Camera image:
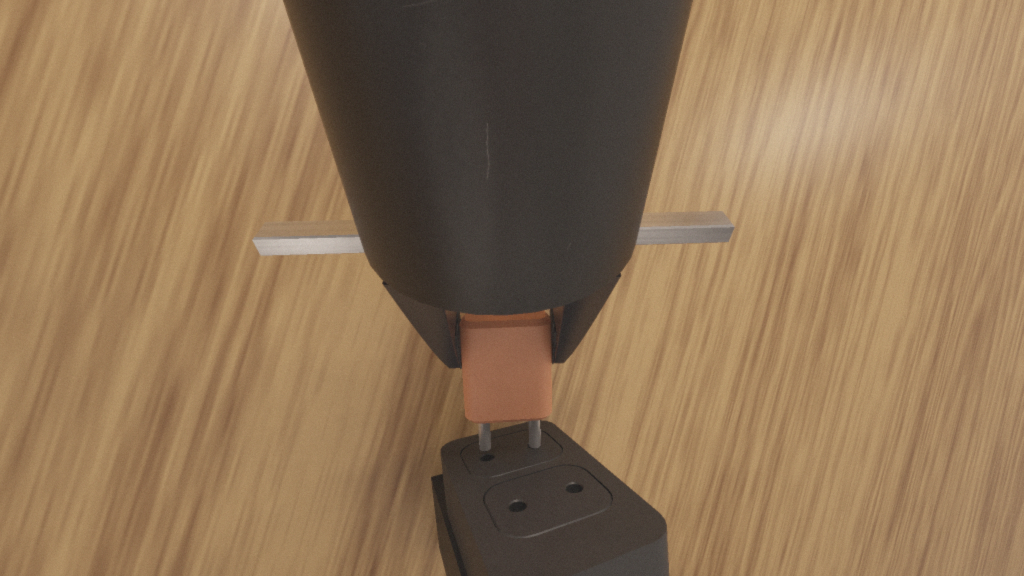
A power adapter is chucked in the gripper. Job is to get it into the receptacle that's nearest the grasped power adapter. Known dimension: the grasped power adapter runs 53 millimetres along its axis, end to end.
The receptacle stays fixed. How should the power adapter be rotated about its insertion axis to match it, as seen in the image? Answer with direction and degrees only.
counterclockwise 18 degrees

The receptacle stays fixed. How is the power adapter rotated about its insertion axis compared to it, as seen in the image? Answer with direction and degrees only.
clockwise 18 degrees

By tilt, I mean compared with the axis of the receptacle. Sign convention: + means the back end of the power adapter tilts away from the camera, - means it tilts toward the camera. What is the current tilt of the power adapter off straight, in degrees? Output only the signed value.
-7

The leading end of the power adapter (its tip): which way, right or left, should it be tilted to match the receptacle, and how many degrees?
Right, 3°

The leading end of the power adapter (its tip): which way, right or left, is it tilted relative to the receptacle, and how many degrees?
Left, 3°
